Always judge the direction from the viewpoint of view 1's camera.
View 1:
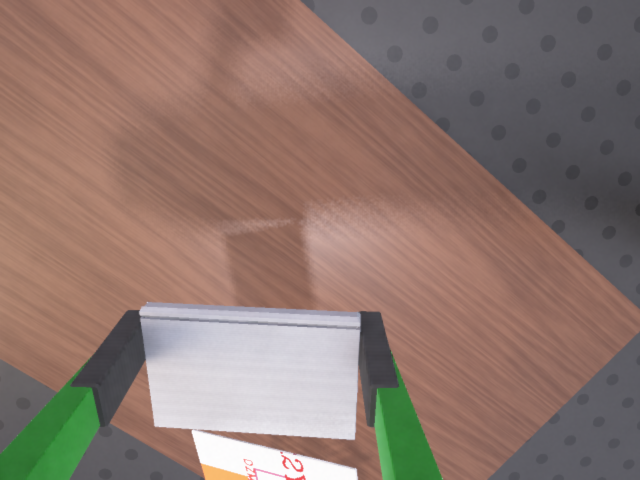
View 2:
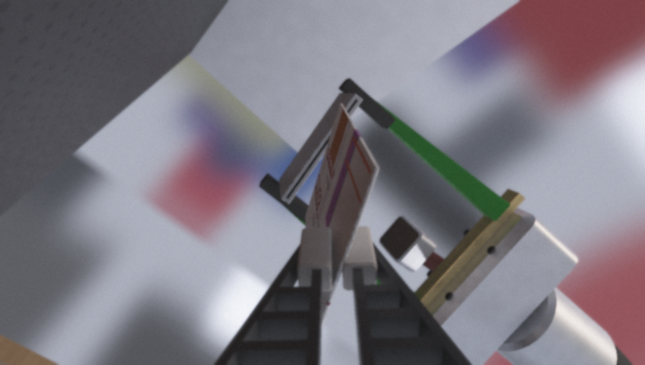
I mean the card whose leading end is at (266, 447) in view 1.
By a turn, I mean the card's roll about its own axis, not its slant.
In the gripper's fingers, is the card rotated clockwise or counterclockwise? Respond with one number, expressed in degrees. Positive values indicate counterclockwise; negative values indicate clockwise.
+19
